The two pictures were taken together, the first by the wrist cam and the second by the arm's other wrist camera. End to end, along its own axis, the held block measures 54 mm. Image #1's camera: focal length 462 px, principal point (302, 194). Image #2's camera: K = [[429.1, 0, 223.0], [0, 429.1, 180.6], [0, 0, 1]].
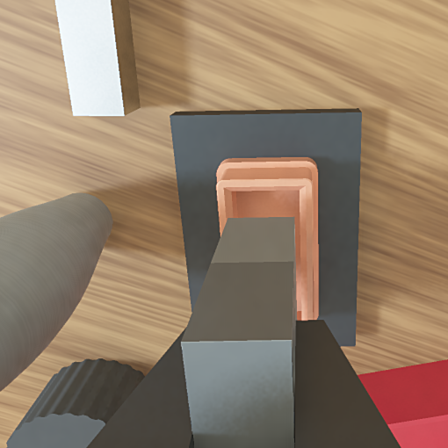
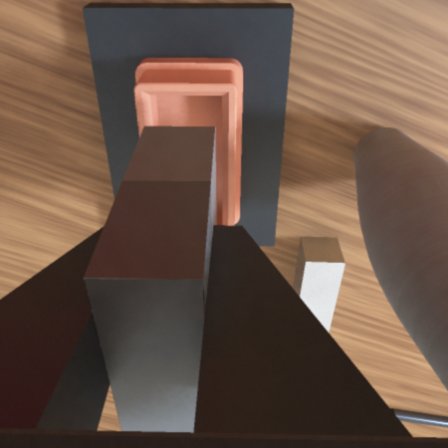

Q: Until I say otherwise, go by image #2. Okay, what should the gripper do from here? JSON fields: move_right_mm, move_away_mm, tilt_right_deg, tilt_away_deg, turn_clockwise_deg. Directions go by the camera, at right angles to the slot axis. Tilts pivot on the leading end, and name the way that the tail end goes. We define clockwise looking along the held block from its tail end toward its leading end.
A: {"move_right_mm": 0.0, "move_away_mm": 0.1, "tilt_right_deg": 0, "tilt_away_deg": 0, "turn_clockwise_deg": 0}
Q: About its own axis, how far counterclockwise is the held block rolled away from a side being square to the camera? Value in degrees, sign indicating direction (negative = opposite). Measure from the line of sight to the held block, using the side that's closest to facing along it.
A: 10.4
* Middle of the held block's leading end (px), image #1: (265, 292)
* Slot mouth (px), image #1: (268, 266)
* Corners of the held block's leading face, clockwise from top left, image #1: (227, 217), (294, 216), (298, 359), (238, 360)
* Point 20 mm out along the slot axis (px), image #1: (264, 300)
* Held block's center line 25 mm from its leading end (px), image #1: (257, 348)
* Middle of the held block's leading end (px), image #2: (184, 201)
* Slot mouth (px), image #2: (189, 172)
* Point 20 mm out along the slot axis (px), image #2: (183, 210)
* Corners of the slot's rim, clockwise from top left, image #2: (148, 97), (222, 98), (222, 234), (162, 233)
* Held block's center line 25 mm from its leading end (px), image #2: (174, 262)
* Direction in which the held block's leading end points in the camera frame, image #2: [0.02, -0.54, 0.84]
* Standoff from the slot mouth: 16.0 mm
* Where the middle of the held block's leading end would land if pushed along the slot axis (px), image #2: (189, 172)
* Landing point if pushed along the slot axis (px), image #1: (268, 266)
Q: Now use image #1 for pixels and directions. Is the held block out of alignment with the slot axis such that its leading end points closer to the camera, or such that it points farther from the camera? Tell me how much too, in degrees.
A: 0.1° farther
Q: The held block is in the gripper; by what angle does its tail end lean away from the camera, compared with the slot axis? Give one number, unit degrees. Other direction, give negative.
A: -0.1
